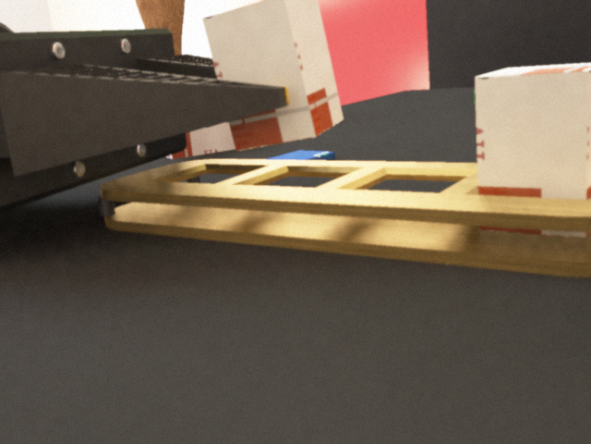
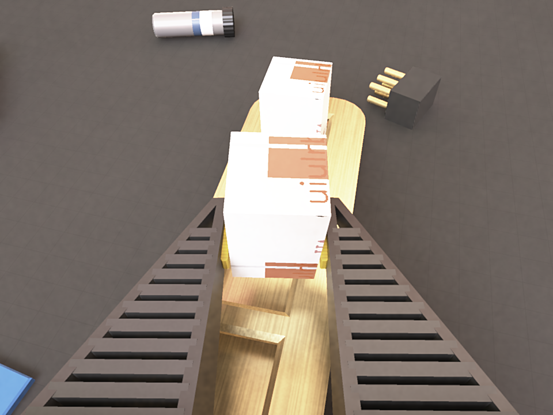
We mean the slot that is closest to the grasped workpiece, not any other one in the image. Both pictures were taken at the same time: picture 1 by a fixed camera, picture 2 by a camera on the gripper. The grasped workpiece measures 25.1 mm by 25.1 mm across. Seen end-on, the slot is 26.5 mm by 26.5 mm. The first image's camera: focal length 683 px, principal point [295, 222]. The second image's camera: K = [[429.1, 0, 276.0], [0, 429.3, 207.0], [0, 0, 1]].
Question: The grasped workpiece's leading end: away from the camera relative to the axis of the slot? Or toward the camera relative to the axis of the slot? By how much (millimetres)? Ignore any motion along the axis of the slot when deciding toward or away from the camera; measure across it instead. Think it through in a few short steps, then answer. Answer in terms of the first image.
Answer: The first image: tip at [291, 135], slot at [299, 175]
The second image: tip at [274, 241], slot at [255, 268]
Let g be the gap along the axis, d the offset away from the first image's camera, and s the offset to the right in the first image
s ≈ -1.2 mm
In the first image it looks 12.2 mm out along the axis: 0.98 g + 0.18 d = 12.2
In the second image it looks 7.0 mm across the axis (right is positive): -0.97 d - 0.25 s = 7.0
Solving: g = 13.7 mm, d = -6.9 mm
Answer: toward, 6.9 mm
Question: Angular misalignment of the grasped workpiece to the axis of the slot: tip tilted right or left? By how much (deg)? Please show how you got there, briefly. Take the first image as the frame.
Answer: Tip at [291, 135]
30 mm back along its center line: [267, 32]
If it were straight, that would be at [281, 30]
The difference has a component of 14.3 px left
At about 3.5 px/mm, that's 14.3 / 3.5 = 4.1 mm
Its back end leans asin(4.1 / 30) = 8° that way, so its tip points right
Answer: right, 8 deg
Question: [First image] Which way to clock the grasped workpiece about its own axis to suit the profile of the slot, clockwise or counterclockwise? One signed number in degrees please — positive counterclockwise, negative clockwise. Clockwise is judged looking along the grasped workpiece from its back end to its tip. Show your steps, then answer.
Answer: Across its tip, its midline runs from [254, 141] to [330, 127]
Matched to the slot, that would run from [258, 139] to [326, 129]
So it's rolled about 12° counterclockwise
Answer: -12
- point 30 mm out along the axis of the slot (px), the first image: [290, 77]
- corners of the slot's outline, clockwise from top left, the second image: [229, 231], [300, 243], [284, 310], [206, 294]
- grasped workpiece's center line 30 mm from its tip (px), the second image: [277, 188]
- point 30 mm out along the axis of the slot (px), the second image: [249, 214]
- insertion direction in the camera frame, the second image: [0.02, 0.64, 0.77]
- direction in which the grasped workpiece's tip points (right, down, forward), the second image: [-0.03, 0.53, 0.84]
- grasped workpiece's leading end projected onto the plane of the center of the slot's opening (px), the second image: [275, 264]
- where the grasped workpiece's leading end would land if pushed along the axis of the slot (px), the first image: [295, 180]
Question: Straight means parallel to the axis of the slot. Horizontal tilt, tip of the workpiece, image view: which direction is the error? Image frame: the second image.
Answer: Left
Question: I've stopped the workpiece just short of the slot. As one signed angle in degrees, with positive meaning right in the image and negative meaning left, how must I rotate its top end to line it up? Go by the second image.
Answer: -2°
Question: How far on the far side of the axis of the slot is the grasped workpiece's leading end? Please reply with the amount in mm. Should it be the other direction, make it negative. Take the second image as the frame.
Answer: 0.8
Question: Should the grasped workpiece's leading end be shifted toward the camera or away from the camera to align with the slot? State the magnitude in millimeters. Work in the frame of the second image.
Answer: toward, 0.8 mm
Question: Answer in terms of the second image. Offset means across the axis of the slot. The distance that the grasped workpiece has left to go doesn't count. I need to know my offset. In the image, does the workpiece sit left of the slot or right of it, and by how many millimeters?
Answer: Right of it, 7.0 mm
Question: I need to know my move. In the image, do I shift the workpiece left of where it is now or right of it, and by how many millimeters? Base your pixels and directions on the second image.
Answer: Left of it, 7.0 mm
